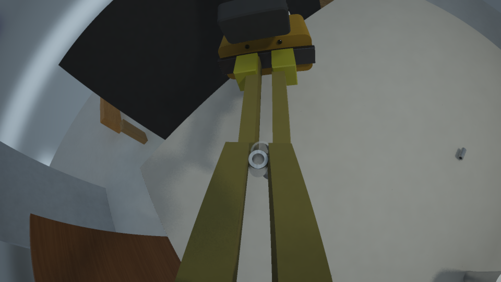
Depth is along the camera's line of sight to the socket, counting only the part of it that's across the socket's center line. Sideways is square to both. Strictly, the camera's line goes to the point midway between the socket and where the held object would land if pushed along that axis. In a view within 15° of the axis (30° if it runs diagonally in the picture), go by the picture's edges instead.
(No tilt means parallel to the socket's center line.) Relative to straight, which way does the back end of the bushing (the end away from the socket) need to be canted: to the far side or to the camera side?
Far side
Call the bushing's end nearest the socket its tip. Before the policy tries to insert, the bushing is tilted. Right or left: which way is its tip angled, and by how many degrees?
Left, 10 degrees
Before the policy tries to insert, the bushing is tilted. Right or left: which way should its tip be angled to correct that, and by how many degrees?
Right, 10 degrees
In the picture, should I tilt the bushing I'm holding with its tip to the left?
No
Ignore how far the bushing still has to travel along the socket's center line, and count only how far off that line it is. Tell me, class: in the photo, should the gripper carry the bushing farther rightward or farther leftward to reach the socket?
It should carry it farther rightward.
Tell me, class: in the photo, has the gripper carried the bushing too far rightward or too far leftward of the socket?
It has carried it too far leftward.
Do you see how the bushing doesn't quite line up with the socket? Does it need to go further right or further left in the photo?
It needs to go further right.
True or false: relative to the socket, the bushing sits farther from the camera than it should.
False
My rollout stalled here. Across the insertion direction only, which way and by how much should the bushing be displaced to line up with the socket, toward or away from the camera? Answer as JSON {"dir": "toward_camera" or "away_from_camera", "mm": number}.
{"dir": "away_from_camera", "mm": 12}
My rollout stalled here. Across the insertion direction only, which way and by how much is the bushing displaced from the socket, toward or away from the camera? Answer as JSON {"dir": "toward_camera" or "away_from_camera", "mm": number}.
{"dir": "toward_camera", "mm": 12}
